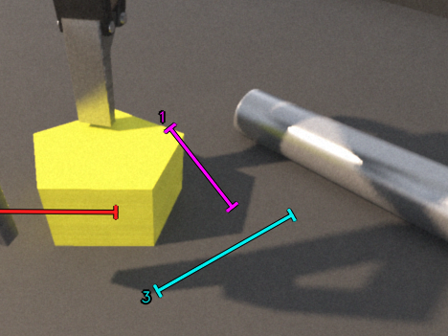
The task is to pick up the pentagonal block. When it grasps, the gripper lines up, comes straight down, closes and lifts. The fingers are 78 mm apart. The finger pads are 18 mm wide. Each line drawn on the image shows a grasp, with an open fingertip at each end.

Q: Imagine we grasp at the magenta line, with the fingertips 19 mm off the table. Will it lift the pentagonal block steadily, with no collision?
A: No.
